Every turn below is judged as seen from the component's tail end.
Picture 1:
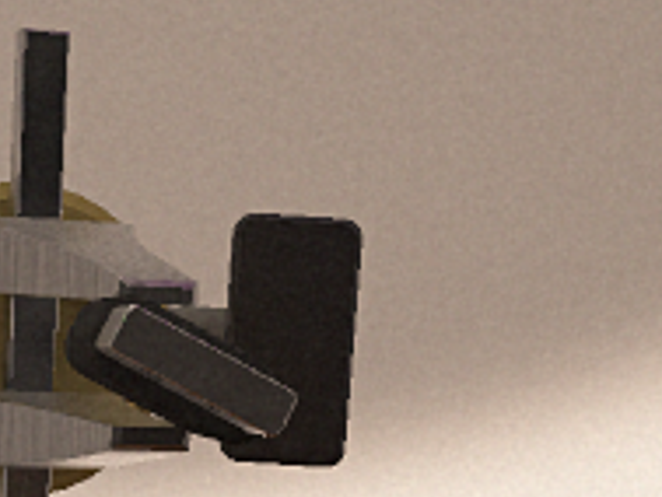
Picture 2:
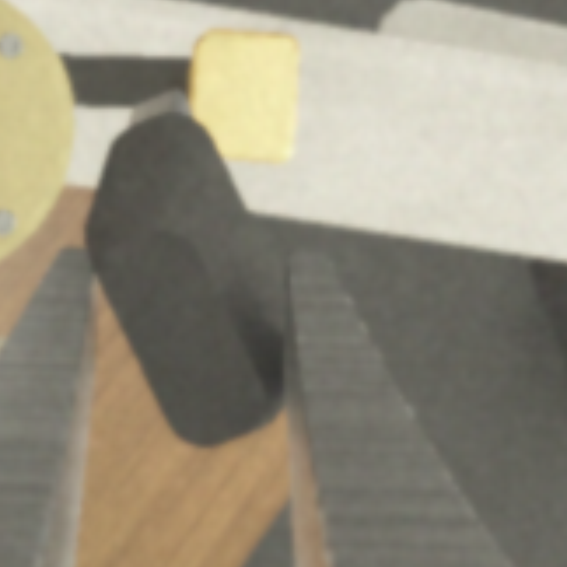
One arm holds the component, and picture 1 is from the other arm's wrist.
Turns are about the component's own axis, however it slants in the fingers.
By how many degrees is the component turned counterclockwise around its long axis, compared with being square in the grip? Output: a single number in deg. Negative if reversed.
26
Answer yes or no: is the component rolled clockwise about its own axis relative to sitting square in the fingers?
No
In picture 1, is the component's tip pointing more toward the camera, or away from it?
Toward
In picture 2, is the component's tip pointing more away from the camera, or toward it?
Away
